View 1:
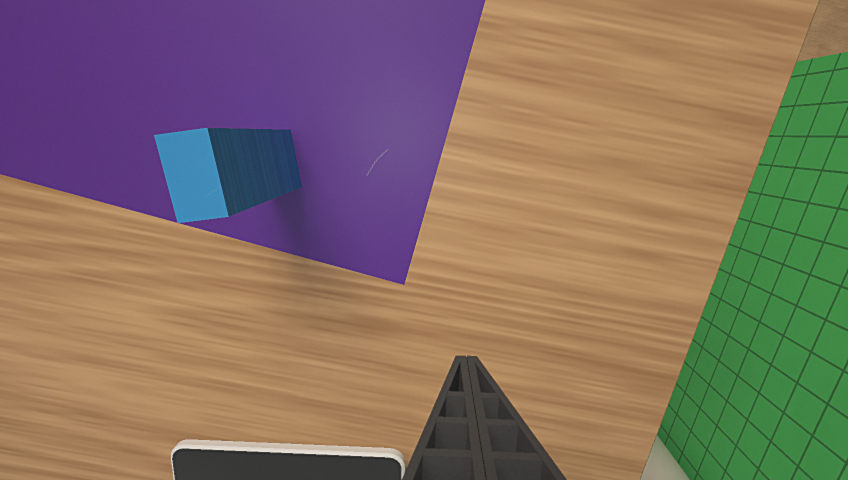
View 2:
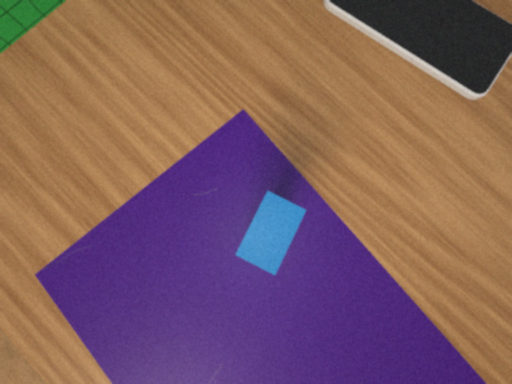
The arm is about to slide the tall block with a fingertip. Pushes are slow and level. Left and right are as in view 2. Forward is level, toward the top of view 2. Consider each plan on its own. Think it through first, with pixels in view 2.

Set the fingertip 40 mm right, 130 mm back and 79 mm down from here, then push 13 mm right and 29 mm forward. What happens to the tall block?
Center of mass: (266, 232)
Path: (239, 300) to (264, 242)
The push is 72 mm up, and the edge of the base is 17 mm past the center of mass.
Tipping takes table friction over about 0.2, and most tables have more.
Answer: It starts to tip over.

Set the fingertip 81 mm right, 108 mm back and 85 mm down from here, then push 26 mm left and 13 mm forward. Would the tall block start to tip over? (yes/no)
Center of mass: (266, 232)
Path: (315, 256) to (268, 233)
The push is 67 mm up, and the edge of the base is 10 mm past the center of mass.
Tipping takes table friction over about 0.1, and most tables have more.
Answer: yes
